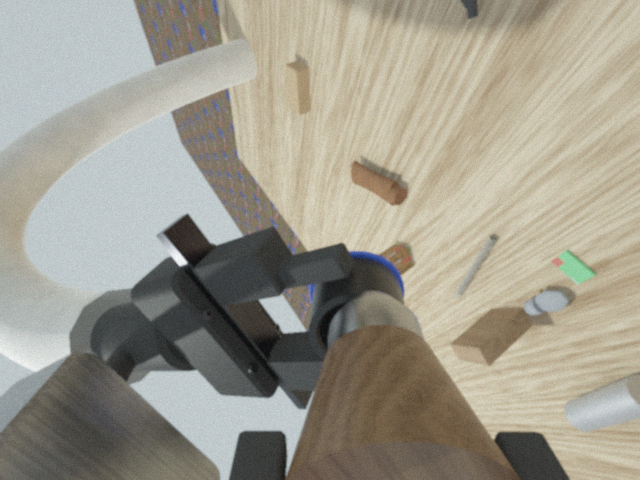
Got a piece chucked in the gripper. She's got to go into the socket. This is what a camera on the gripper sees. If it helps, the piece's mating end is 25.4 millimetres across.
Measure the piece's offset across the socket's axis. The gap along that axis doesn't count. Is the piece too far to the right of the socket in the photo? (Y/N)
Y

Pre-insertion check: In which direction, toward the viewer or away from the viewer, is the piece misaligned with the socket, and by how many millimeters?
Toward the viewer, 10.1 mm

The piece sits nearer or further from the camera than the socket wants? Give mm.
Nearer, 10.1 mm.
